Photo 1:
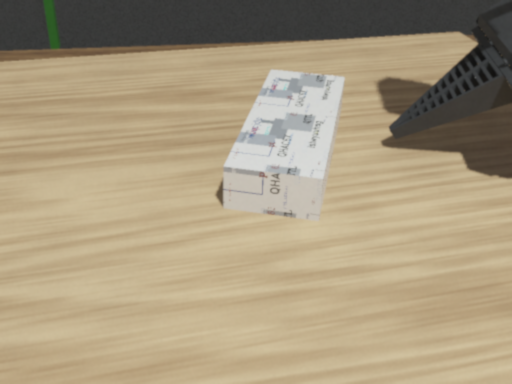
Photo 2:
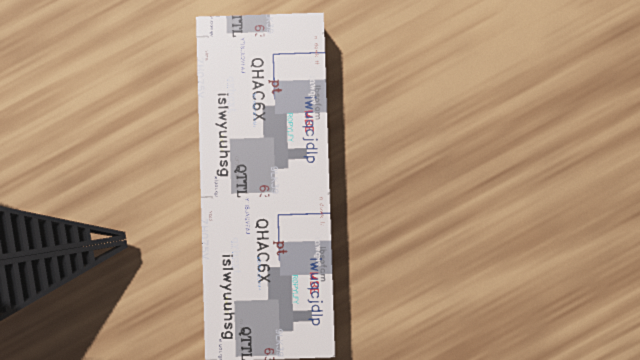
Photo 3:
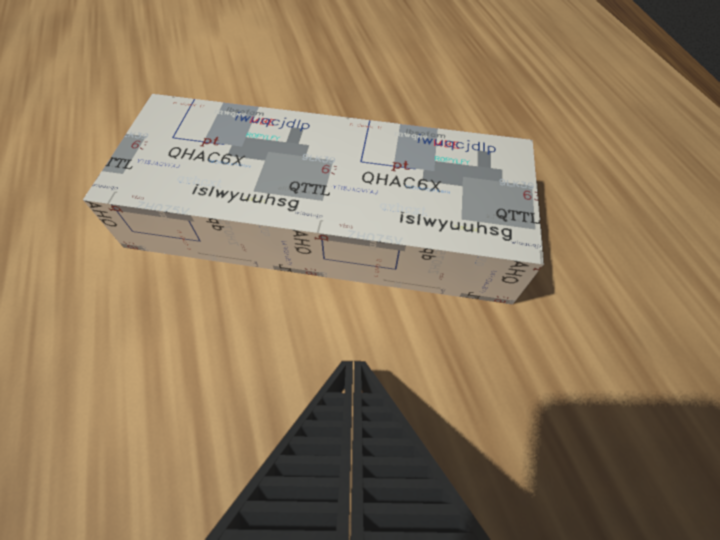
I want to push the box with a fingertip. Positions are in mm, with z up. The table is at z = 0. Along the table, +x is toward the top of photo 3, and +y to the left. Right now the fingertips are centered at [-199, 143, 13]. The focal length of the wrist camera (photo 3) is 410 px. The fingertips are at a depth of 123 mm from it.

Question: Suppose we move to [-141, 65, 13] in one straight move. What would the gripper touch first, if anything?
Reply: The box
